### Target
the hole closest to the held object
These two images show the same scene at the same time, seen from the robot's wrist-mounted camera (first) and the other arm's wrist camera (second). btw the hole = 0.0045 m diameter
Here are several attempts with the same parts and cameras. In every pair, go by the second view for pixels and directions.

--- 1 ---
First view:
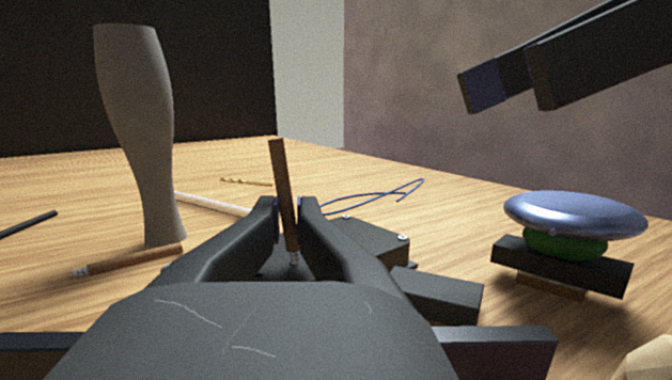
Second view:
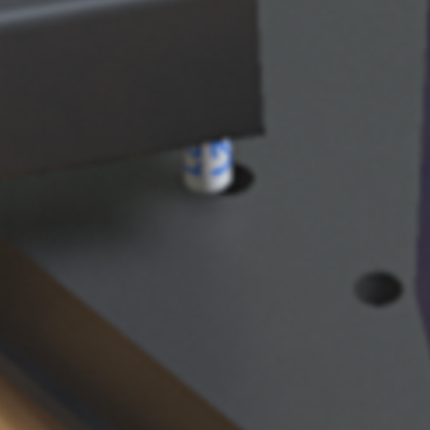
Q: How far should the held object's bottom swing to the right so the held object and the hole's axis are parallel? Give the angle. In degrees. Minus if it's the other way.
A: 2
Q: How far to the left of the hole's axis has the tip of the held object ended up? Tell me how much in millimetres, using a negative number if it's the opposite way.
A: 2.2
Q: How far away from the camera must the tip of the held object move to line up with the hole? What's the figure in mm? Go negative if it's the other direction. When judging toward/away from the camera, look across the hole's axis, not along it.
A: 1.3
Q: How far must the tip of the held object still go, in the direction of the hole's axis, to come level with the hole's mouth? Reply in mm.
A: 1.4 mm

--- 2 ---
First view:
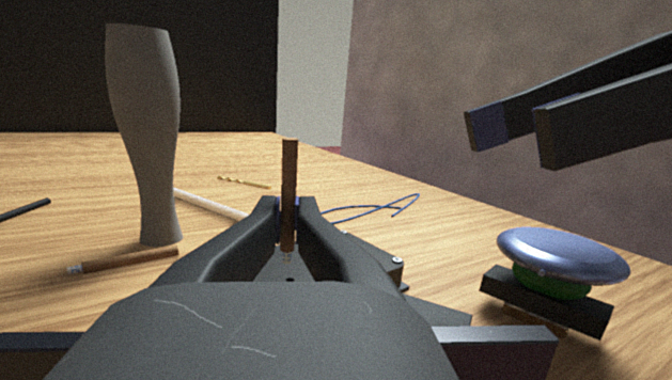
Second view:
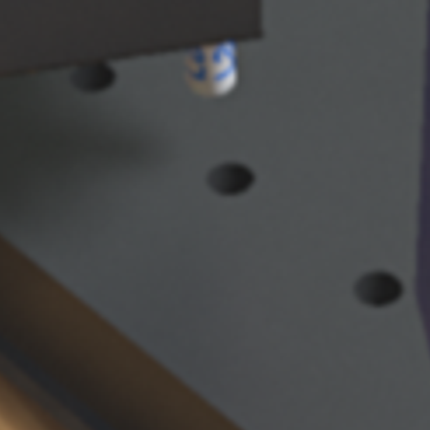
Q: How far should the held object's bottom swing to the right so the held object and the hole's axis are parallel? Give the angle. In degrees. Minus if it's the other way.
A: 0
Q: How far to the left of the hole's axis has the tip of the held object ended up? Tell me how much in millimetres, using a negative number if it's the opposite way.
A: 1.3
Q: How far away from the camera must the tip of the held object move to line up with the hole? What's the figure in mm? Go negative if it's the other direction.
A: -1.9
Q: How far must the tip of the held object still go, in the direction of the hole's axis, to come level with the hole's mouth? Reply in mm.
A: 10.5 mm

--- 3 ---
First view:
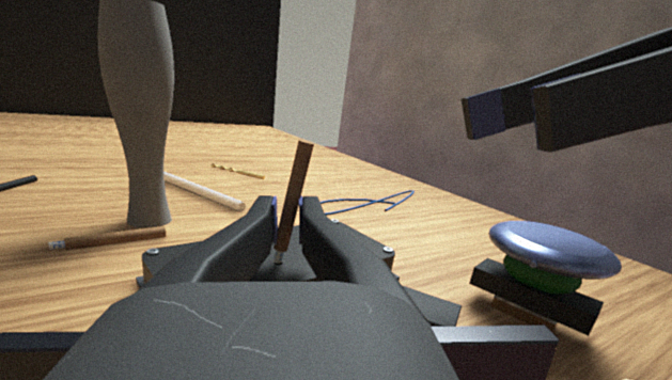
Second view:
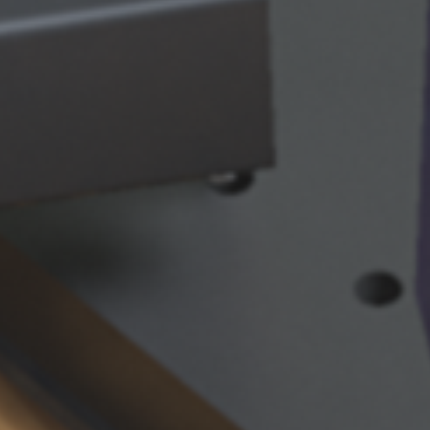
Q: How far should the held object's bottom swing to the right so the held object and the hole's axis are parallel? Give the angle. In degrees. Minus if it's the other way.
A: 0
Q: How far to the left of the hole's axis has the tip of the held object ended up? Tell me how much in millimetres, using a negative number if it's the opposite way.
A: 1.0
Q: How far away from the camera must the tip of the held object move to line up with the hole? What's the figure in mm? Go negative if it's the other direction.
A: -0.4
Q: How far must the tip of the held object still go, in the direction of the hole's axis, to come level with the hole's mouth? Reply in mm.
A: 1.5 mm

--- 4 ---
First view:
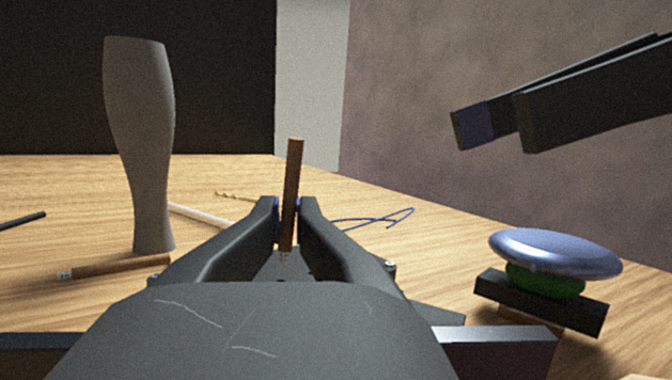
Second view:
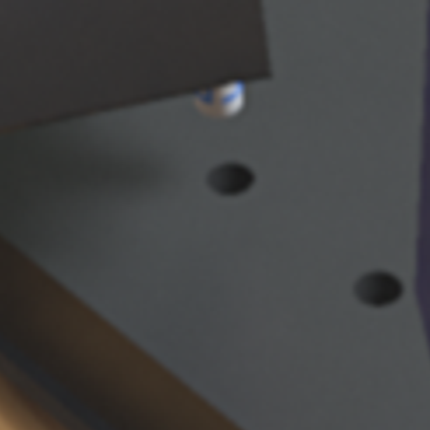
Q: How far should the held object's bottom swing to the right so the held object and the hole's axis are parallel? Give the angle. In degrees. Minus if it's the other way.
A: -2
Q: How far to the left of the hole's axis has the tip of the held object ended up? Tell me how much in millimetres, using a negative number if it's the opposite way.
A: 0.7
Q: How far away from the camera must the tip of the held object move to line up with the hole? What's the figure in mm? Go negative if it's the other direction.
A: 1.1
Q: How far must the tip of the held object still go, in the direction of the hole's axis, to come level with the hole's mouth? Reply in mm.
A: 10.6 mm

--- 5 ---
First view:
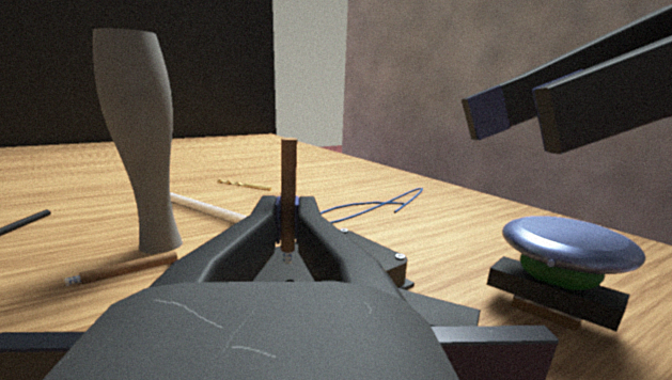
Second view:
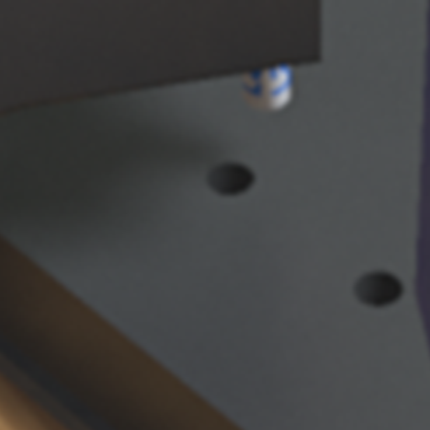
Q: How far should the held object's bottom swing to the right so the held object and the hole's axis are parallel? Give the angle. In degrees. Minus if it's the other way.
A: 0
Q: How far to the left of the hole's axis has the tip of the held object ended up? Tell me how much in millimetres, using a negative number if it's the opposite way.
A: -3.6
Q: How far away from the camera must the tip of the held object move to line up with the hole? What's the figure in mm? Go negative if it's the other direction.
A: -1.6
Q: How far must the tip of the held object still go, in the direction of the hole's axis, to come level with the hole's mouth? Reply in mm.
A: 8.7 mm
